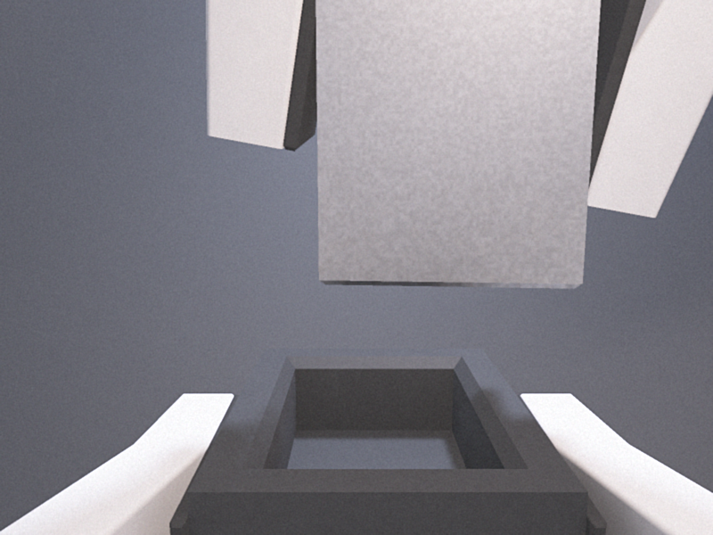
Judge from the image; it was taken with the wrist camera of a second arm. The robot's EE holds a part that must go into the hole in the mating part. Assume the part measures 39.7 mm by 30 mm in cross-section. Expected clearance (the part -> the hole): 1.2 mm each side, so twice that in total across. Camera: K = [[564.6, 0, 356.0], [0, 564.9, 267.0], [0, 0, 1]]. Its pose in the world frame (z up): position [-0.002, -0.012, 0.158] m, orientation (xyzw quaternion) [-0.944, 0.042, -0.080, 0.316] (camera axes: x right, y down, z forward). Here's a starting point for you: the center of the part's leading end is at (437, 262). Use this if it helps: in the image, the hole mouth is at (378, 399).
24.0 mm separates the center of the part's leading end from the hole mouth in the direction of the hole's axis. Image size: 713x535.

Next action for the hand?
Turn the part 5° counterclockwise, as seen from its back end. Shift the part 0.0090 m left and 0.0056 m away from the camera. Then guide it straight in.

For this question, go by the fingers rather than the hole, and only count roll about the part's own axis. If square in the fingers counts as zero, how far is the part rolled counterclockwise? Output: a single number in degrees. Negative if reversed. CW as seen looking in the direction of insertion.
-5

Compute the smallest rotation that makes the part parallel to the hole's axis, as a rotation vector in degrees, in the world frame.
[0, 0, 0]

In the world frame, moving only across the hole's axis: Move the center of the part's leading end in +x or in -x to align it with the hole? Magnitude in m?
-x, 0.0072 m

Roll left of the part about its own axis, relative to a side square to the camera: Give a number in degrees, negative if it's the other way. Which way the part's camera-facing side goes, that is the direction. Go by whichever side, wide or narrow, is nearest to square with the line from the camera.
-4

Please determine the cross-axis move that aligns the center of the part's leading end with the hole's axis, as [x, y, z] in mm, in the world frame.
[-7.2, 5.6, -5.4]

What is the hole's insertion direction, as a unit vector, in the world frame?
[0.00, -0.70, -0.72]
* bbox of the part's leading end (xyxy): [325, 246, 574, 288]
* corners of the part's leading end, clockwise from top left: (353, 246), (510, 248), (574, 288), (325, 284)
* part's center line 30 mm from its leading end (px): (442, 52)
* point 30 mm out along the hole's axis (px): (379, 219)
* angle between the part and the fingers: 13°
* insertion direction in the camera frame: [0.00, 0.99, 0.16]
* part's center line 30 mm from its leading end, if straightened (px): (442, 52)
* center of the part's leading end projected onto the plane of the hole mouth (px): (434, 414)
